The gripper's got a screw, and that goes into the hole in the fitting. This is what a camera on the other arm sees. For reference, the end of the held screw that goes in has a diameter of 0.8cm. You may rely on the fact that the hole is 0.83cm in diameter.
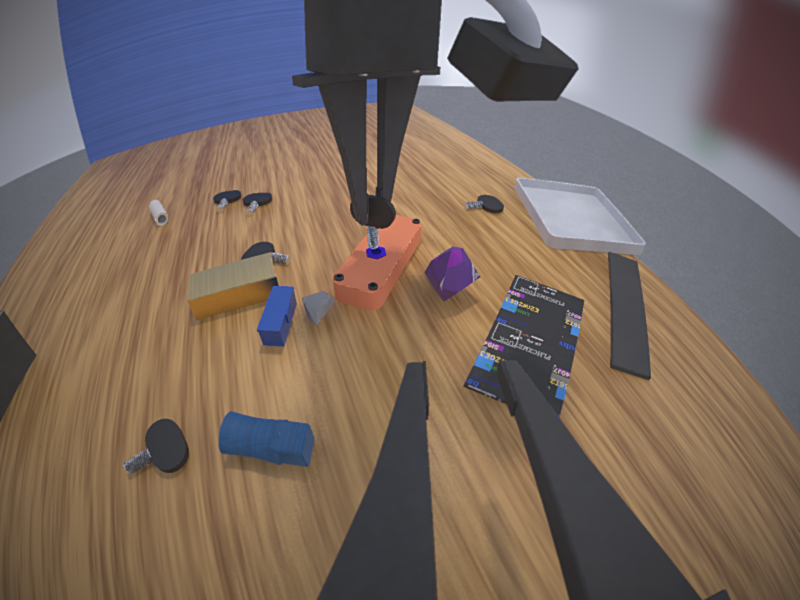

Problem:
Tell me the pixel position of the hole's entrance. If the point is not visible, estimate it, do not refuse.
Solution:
(376, 251)
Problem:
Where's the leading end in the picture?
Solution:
(373, 245)
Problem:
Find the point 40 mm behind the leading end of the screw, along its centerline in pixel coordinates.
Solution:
(372, 197)
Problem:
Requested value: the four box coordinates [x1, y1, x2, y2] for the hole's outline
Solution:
[370, 247, 381, 254]
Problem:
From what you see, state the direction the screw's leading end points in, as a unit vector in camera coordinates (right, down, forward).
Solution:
[-0.04, 0.74, 0.67]
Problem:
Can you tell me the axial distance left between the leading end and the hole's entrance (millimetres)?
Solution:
3 mm
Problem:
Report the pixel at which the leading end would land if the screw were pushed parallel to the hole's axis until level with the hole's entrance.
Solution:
(373, 248)
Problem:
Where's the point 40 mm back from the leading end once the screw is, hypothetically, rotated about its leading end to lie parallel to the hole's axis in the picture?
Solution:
(372, 197)
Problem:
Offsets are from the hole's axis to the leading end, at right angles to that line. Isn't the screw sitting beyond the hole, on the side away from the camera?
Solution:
Yes
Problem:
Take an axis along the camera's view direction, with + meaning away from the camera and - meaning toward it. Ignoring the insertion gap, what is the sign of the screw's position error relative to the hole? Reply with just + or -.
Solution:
+
